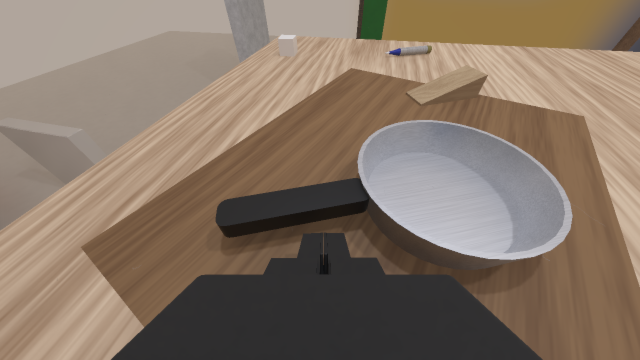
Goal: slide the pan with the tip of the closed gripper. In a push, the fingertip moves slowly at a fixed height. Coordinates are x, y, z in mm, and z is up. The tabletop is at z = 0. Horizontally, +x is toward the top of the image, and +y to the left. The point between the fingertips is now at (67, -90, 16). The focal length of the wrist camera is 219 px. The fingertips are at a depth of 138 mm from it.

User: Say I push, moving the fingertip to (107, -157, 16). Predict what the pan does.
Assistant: It slides along with almost no turn.

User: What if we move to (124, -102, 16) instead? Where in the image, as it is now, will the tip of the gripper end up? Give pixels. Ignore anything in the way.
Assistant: (338, 182)
